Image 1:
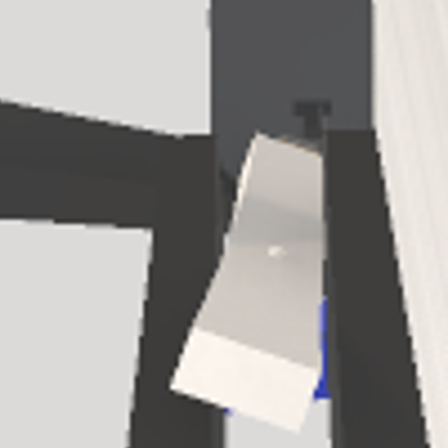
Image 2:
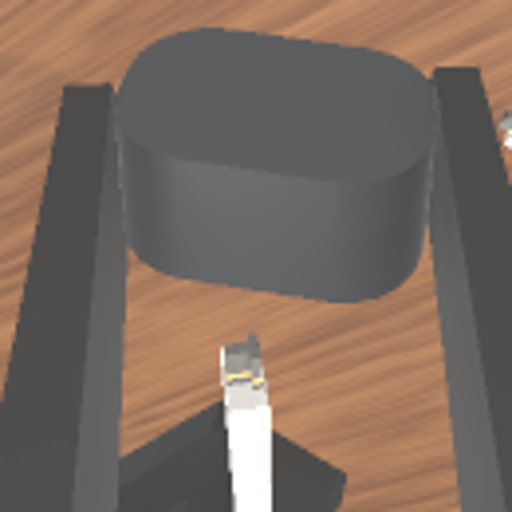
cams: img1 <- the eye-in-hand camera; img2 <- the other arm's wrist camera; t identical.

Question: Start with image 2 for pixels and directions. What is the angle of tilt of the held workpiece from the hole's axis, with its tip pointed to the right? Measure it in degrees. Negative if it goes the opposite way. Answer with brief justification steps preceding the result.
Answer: Tip at [241, 347]
20 mm back along its center line: [249, 474]
If it were straight, that would be at [242, 461]
The difference has a component of 7.5 px to the right
At about 8.83 px/mm, that's 7.5 / 8.83 = 0.8 mm
Its back end leans asin(0.8 / 20) = 2° that way, so its tip points to the left
So: -2
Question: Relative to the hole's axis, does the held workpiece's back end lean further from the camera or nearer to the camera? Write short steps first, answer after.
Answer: Tip at [241, 347]
20 mm back along its center line: [249, 474]
If it were straight, that would be at [242, 461]
The difference has a component of 13.9 px nearer to the camera
At about 7.86 px/mm, that's 13.9 / 7.86 = 1.8 mm
Its back end leans asin(1.8 / 20) = 5° that way, so its tip points further from the camera
So: Nearer
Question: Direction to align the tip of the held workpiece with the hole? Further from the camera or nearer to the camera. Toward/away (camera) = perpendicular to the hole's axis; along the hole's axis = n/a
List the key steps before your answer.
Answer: Image 2: tip at [241, 347], hole at [227, 196]
Image 1: tip at [294, 157], hole at [313, 119]
Let g be the gap along the axis, d the offset away from image 2's camera, and s the offset to the right in image 2
s ≈ 1.4 mm
In image 2 it looks 15.9 mm out along the axis: 0.69 g - 0.72 d = 15.9
In image 1 it looks -2.4 mm across the axis (right is positive): 0.94 d + 0.35 s = -2.4
Solving: g = 19.8 mm, d = -3.1 mm
So: Further
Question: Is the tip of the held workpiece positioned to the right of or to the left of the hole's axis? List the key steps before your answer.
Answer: Tip at [241, 347], hole at [227, 196]
Gap along the axis ≈ 19.7 mm
Pushed straight in, it lands at [241, 218]
Its miss has a component of 14.1 px to the right
Scale that way ≈ 10.08 px/mm
Offset = 14.1 / 10.08 = 1.4 mm
So: Right
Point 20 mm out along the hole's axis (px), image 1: [320, 177]
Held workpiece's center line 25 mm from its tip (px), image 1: [277, 231]
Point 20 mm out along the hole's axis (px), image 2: [228, 327]
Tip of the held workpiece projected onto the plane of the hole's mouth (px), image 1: [290, 102]
